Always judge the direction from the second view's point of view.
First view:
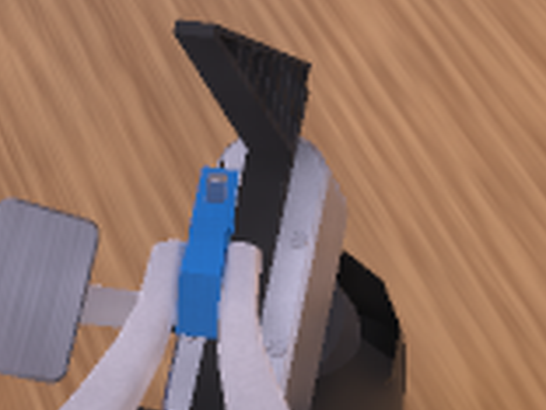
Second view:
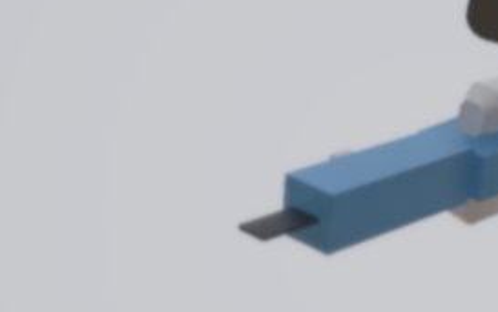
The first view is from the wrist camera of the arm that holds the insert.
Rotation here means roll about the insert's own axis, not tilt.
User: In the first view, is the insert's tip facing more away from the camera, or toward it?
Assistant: away
